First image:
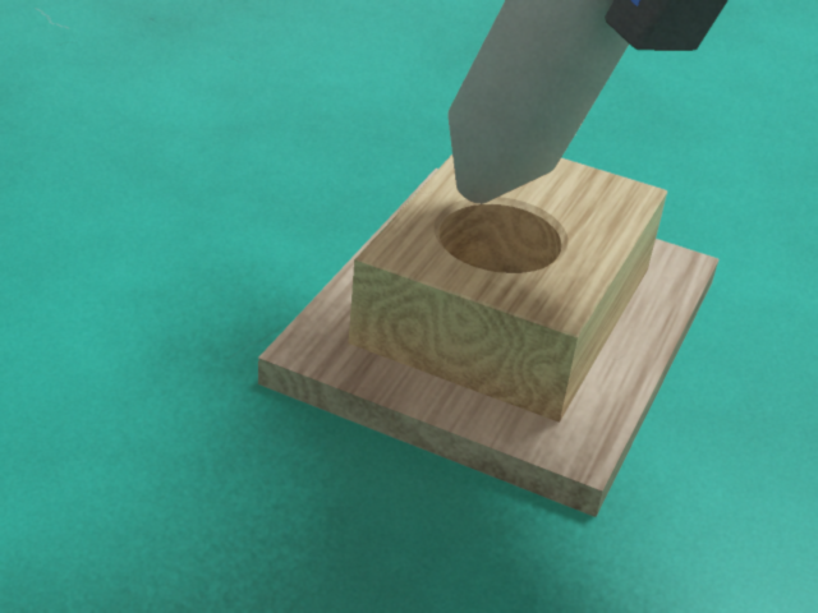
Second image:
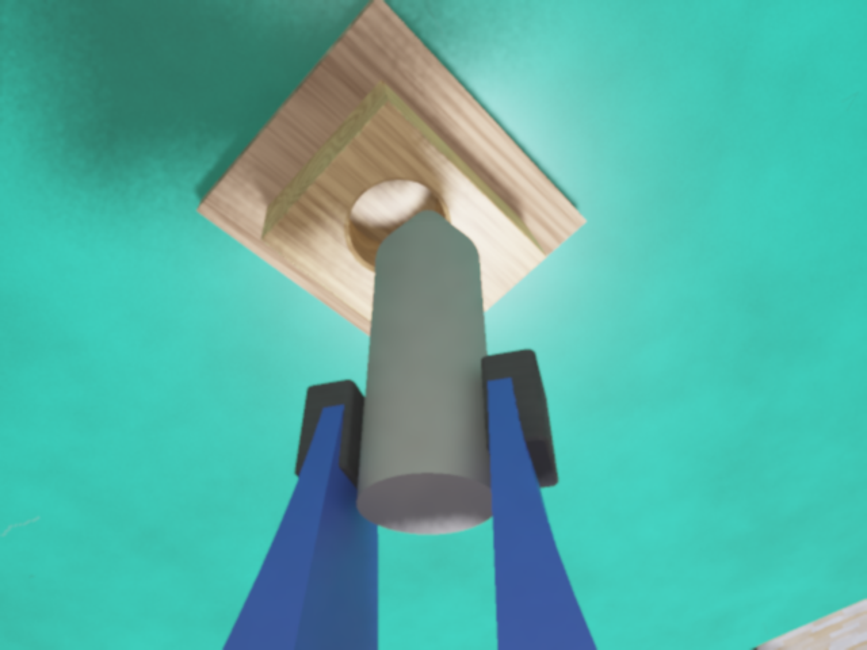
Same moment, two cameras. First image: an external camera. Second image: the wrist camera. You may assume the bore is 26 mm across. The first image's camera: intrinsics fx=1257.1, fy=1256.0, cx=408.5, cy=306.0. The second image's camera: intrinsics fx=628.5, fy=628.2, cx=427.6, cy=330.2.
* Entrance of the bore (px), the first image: (501, 233)
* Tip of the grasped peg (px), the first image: (472, 192)
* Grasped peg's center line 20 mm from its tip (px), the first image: (514, 116)
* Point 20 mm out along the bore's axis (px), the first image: (513, 151)
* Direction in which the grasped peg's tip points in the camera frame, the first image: [-0.39, 0.71, 0.58]
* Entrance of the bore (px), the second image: (398, 229)
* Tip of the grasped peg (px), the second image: (427, 222)
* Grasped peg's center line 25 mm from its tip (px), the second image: (427, 294)
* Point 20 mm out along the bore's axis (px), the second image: (407, 264)
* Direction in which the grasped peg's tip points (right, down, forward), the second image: [0.00, -0.77, 0.64]
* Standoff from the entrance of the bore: 6 mm
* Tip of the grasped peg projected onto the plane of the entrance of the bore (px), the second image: (424, 212)
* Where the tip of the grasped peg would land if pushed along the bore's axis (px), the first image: (468, 218)
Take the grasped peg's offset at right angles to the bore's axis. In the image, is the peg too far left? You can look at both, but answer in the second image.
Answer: No
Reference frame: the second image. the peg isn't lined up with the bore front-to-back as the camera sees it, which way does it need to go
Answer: back, away from the camera
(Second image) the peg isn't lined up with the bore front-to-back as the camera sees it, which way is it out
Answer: forward, toward the camera
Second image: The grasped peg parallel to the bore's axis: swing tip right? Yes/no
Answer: No
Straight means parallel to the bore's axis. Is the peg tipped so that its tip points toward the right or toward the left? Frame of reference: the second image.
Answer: Its tip points toward the right.
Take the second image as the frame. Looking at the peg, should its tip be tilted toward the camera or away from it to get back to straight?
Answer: away
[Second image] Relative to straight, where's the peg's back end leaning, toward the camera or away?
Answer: It's leaning away from the camera.
